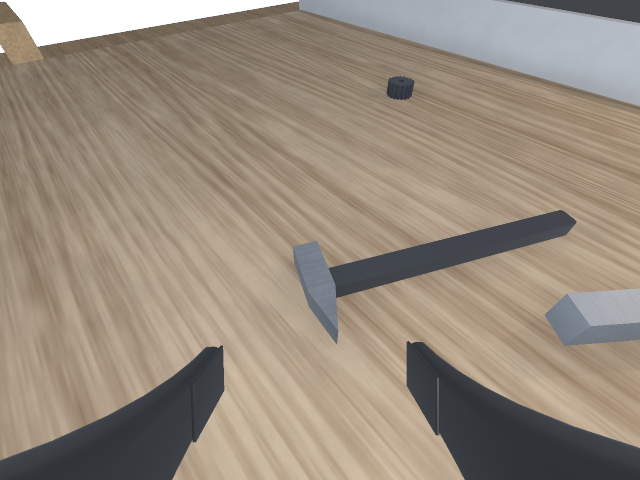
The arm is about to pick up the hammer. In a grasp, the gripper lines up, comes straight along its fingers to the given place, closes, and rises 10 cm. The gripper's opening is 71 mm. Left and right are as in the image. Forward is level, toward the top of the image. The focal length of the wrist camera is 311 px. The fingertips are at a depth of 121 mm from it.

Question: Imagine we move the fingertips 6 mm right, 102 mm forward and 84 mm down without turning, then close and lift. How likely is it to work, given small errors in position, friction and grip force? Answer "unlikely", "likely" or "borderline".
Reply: likely

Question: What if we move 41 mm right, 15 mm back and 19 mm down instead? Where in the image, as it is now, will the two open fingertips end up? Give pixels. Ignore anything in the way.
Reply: (328, 423) and (504, 419)

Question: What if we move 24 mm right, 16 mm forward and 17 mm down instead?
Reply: (291, 346) and (444, 342)

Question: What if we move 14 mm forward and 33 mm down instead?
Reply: (244, 365) and (387, 361)
